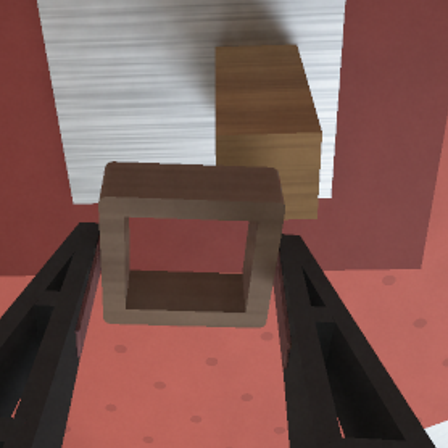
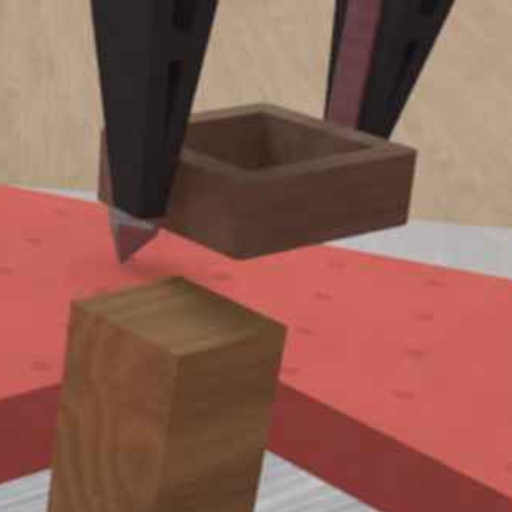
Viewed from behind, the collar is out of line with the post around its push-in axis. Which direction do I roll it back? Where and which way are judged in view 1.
Counterclockwise
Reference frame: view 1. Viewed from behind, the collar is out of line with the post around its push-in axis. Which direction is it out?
Clockwise
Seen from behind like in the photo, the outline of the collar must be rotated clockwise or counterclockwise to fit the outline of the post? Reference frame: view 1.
counterclockwise
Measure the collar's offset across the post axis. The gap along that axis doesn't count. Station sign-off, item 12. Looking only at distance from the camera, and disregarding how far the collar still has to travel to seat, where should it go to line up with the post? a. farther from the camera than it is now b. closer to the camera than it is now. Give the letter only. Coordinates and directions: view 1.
b
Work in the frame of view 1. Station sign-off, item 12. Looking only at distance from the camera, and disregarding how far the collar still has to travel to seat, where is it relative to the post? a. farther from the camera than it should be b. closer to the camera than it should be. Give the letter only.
a
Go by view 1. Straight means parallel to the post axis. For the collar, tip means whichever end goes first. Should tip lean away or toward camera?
away
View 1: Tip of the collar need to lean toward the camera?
No
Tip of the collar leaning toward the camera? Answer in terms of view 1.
Yes
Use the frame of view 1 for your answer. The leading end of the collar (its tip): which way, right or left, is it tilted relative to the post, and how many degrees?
Left, 1.9°
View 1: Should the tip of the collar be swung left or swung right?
It should be swung right.
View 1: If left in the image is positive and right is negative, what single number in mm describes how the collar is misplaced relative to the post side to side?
+14.9 mm
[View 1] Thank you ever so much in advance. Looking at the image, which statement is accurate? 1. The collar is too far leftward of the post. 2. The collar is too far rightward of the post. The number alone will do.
1
